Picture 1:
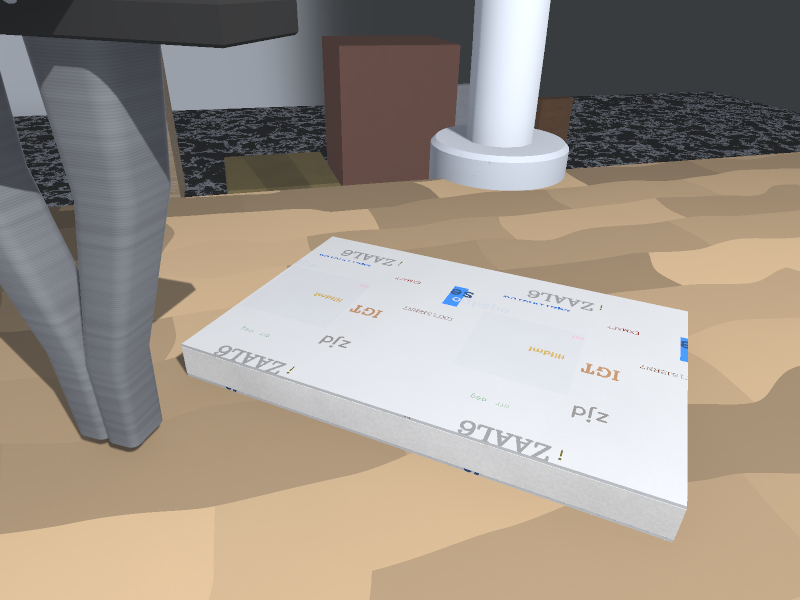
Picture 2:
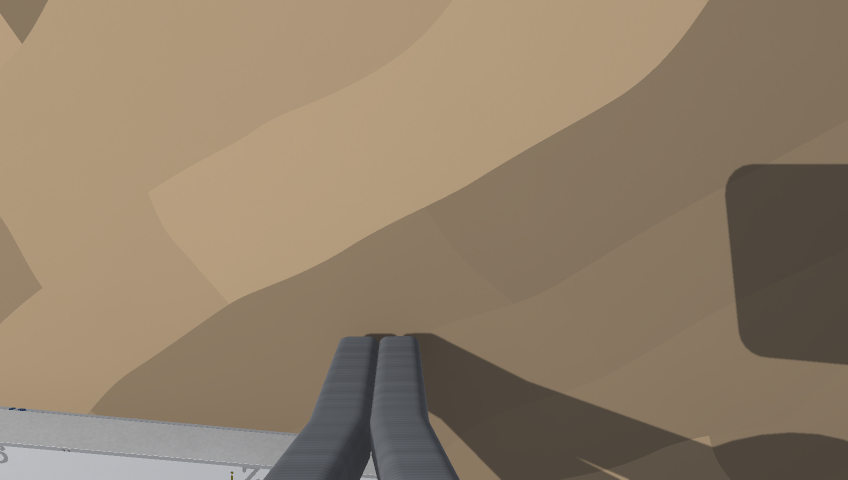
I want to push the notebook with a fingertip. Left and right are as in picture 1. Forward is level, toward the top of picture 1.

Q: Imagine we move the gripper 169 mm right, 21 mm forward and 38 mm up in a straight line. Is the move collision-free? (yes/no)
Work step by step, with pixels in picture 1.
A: Path of the gripper's tip: (122, 425) to (756, 273)
Height above the table: 6 mm to 44 mm
Nothing is in the way.
Answer: yes
